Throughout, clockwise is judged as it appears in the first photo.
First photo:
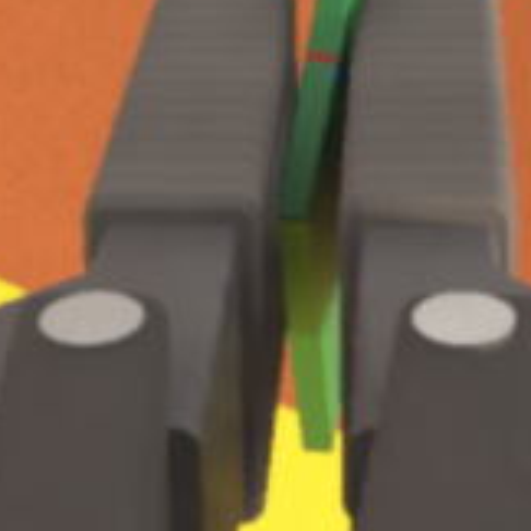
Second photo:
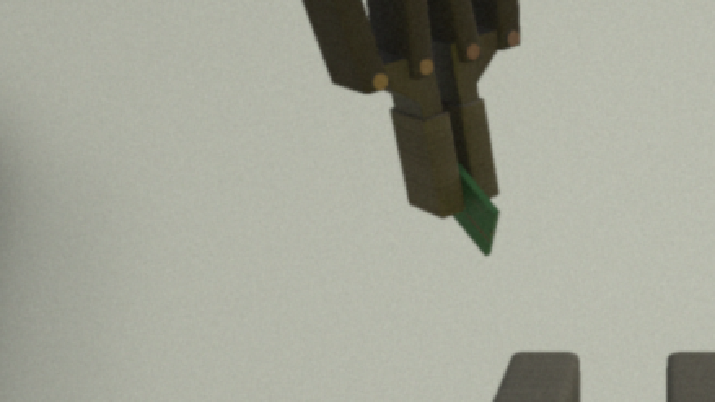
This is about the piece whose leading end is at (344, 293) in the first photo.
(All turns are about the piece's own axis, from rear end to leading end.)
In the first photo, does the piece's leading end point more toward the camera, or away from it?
away
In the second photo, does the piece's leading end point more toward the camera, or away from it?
toward
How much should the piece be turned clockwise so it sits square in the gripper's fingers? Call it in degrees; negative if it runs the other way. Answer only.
-7
